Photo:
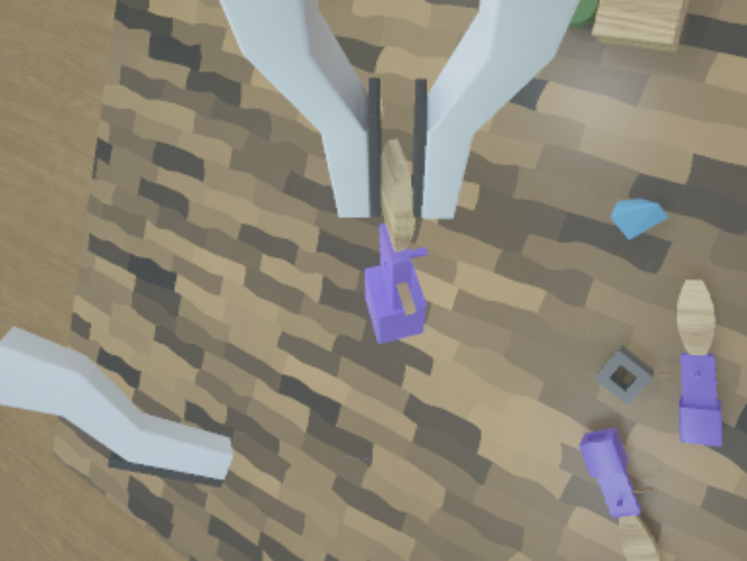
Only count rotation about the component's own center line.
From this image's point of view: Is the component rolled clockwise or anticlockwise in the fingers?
anticlockwise
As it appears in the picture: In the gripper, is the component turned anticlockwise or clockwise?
anticlockwise
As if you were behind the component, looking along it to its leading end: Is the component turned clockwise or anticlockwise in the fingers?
anticlockwise
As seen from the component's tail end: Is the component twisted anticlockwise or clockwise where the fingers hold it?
anticlockwise
